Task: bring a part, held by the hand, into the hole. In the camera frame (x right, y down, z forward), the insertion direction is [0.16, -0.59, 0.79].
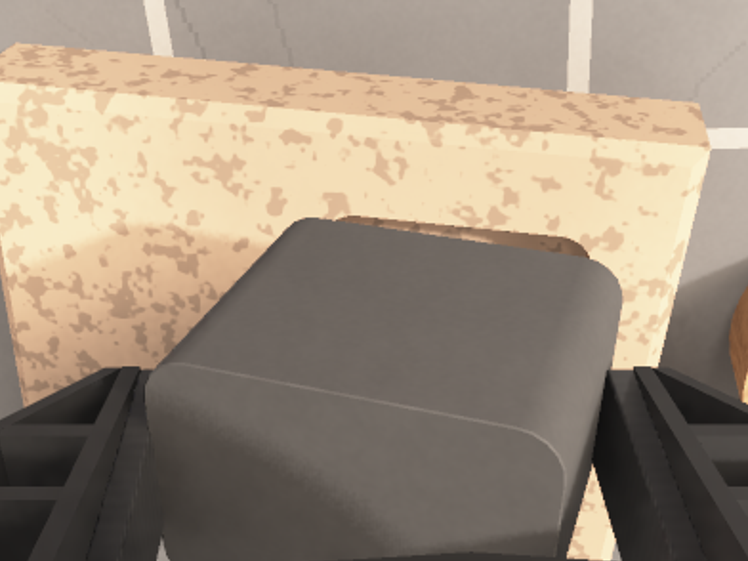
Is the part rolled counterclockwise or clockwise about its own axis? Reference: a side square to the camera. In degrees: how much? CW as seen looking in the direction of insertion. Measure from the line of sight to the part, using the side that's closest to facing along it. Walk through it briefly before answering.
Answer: Across its leading end, its midline runs from (283, 318) to (610, 375)
Square to the camera, that would run from (292, 263) to (588, 428)
So it's rolled about 22° counterclockwise
So: Counterclockwise, 22°

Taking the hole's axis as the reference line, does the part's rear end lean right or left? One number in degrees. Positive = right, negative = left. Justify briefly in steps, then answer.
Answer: Leading end at (440, 345)
20 mm back along its center line: (376, 459)
If it were straight, that would be at (417, 467)
The difference has a component of 41.9 px left
At about 11.88 px/mm, that's 41.9 / 11.88 = 3.5 mm
Its rear end leans asin(3.5 / 20) = 10° that way, so its leading end points right
So: -10

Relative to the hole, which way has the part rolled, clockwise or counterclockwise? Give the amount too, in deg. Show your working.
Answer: Across its leading end, its midline runs from (283, 318) to (610, 375)
Matched to the hole, that would run from (282, 312) to (609, 381)
So it's rolled about 2° counterclockwise
So: Counterclockwise, 2°

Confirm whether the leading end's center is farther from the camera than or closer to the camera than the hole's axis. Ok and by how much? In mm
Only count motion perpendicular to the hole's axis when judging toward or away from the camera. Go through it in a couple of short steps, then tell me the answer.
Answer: Leading end at (440, 345), hole at (448, 311)
Gap along the axis ≈ 32.8 mm
Pushed straight in, it lands at (465, 208)
Its miss has a component of 104.3 px closer to the camera
Scale that way ≈ 7.2 px/mm
Offset = 104.3 / 7.2 = 14.5 mm
So: Closer, 14.5 mm
